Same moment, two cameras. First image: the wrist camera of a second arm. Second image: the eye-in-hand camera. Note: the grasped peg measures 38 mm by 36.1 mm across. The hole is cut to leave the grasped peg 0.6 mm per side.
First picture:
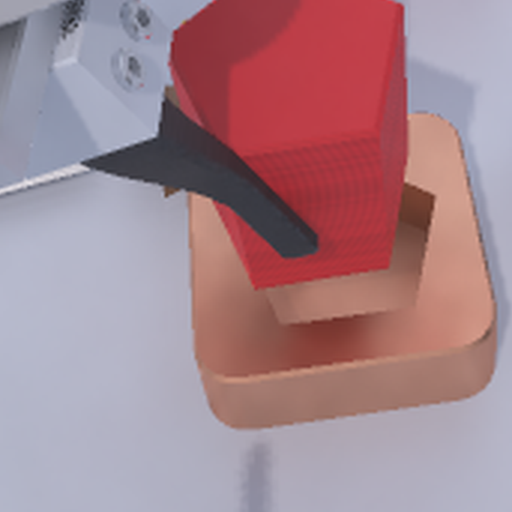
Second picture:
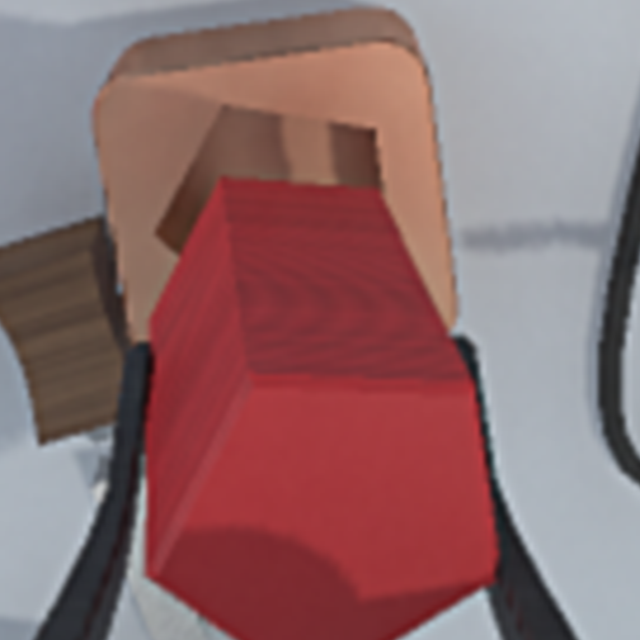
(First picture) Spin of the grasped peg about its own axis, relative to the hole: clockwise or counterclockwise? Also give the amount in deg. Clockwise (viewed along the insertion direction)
counterclockwise, 1°
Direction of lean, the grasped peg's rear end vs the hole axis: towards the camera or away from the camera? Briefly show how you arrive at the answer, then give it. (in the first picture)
Leading end at (311, 198)
30 mm back along its center line: (297, 113)
If it were straight, that would be at (296, 94)
The difference has a component of 18.8 px towards the camera
At about 4.77 px/mm, that's 18.8 / 4.77 = 3.9 mm
Its rear end leans asin(3.9 / 30) = 7° that way, so its leading end points away from the camera
Answer: towards
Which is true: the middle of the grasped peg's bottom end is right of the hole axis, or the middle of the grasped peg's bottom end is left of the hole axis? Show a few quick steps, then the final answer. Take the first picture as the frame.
Leading end at (311, 198), hole at (338, 237)
Gap along the axis ≈ 13.5 mm
Pushed straight in, it lands at (317, 239)
Its miss has a component of 21.4 px left
Scale that way ≈ 5.33 px/mm
Offset = 21.4 / 5.33 = 4.0 mm
Answer: left
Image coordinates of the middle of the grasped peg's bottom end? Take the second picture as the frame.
(283, 283)
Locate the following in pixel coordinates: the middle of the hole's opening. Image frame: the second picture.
(281, 215)
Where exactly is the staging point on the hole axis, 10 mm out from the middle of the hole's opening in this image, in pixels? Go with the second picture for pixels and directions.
(280, 246)
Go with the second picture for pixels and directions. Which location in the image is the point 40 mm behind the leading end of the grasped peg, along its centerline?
(326, 473)
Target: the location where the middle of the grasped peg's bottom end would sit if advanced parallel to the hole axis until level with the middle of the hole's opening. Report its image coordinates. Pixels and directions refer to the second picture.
(284, 238)
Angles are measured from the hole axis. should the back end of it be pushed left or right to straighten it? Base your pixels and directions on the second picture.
left
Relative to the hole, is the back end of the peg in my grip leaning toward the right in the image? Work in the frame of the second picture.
Yes
